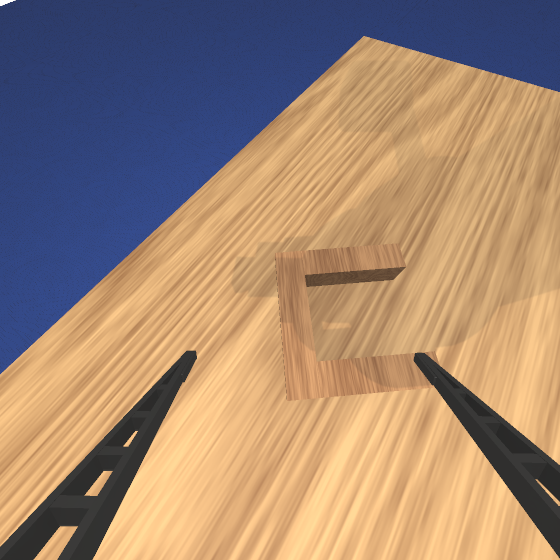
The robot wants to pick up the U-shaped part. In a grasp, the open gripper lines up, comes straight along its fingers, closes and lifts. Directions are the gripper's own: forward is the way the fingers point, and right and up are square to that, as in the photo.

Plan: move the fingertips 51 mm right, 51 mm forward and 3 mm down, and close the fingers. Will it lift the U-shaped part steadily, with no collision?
No

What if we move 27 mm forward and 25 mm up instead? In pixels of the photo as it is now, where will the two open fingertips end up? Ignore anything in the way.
(207, 285) and (398, 286)

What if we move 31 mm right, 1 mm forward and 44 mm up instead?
(257, 267) and (507, 268)

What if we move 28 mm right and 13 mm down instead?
(255, 376) and (465, 378)
